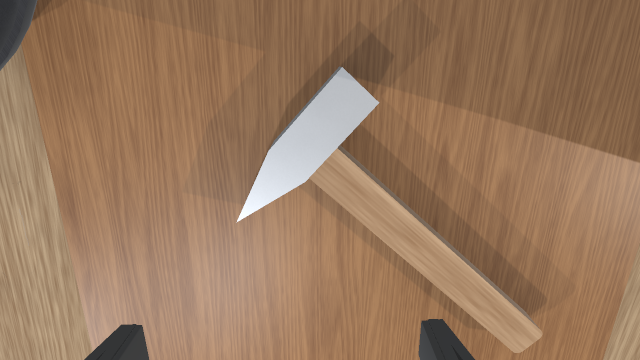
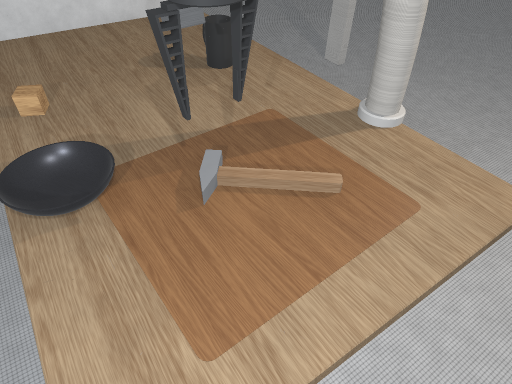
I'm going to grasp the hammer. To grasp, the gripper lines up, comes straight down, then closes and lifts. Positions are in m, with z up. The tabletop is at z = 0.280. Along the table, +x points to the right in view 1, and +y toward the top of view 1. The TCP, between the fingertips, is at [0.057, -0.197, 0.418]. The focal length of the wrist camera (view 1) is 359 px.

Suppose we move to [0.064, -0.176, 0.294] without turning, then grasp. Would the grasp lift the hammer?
Yes

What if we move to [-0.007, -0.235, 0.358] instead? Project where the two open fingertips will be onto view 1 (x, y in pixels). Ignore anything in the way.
[78, 313] and [236, 310]

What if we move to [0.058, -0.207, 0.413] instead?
[163, 357] and [415, 353]
